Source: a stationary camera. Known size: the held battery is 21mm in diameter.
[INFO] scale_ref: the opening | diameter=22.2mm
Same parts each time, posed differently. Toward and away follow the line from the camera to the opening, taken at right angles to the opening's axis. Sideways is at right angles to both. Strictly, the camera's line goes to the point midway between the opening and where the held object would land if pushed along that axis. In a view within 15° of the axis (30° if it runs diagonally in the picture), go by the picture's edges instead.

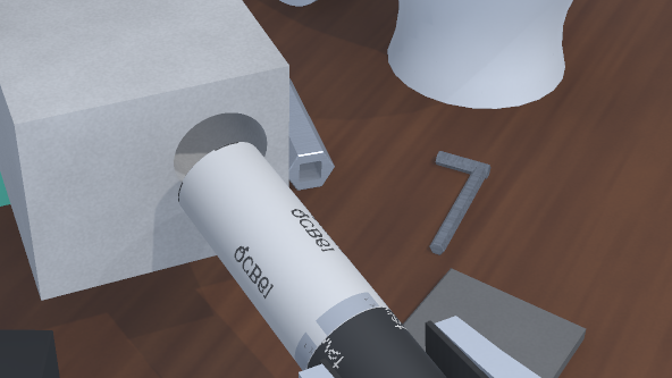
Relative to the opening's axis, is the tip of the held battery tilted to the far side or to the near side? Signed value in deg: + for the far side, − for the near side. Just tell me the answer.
-15

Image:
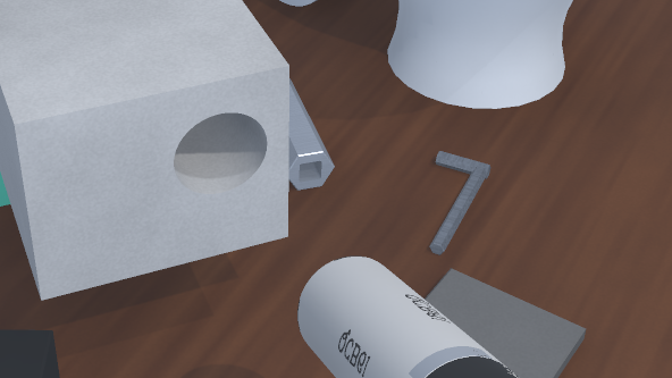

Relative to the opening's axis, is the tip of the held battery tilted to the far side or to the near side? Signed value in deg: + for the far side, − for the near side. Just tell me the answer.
22

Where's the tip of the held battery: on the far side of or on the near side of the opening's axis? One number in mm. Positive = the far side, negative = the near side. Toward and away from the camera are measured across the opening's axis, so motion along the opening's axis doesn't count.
3.3

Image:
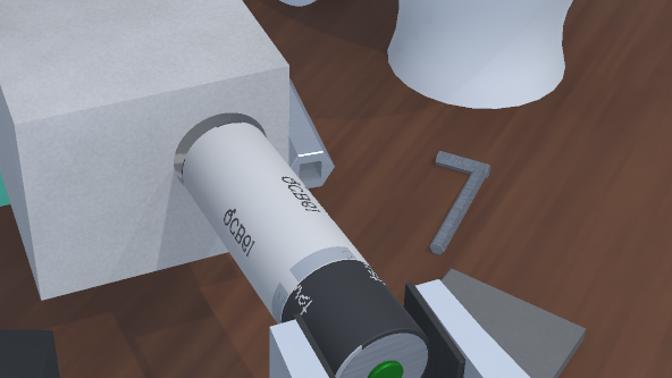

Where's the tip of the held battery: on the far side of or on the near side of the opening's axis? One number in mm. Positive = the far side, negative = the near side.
0.2

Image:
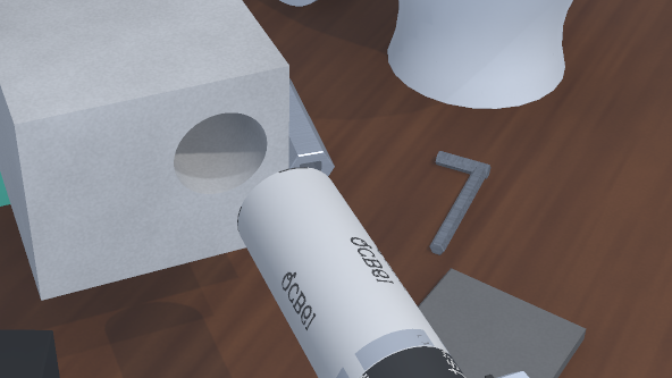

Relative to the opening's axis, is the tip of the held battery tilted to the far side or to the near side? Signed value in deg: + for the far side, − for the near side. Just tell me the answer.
-1

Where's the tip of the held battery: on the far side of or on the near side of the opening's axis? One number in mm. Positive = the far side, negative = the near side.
-9.5

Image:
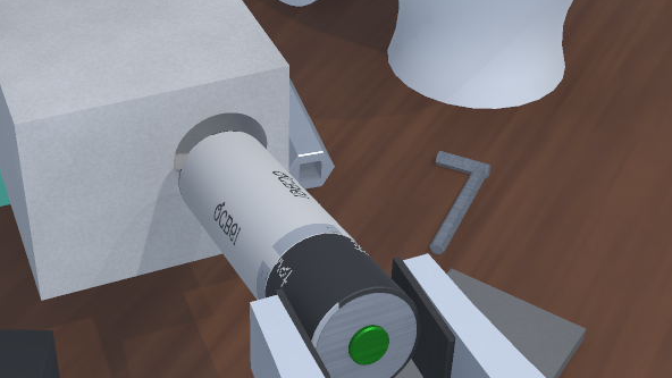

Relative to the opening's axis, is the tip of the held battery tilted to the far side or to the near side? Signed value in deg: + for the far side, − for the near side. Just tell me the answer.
10

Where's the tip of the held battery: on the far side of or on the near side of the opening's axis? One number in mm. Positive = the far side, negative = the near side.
-1.5

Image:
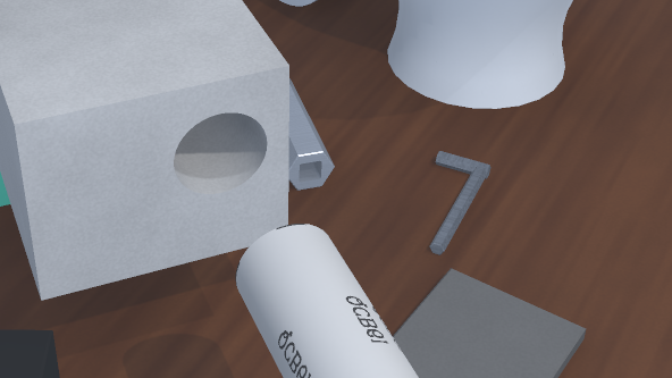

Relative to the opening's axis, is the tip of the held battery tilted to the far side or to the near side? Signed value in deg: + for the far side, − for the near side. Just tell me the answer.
0

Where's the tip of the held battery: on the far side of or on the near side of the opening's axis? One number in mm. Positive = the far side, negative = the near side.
0.0

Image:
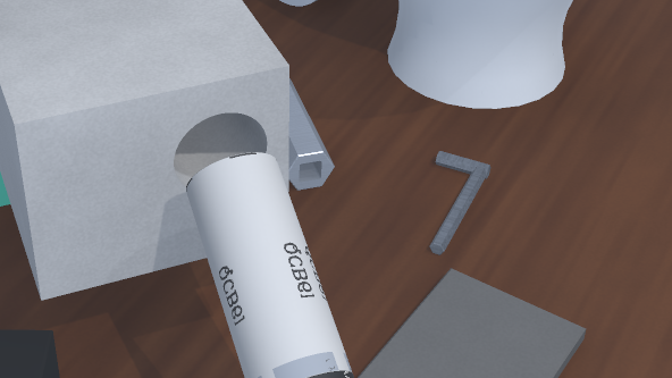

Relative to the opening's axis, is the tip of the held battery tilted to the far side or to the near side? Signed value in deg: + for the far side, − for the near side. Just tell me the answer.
-24
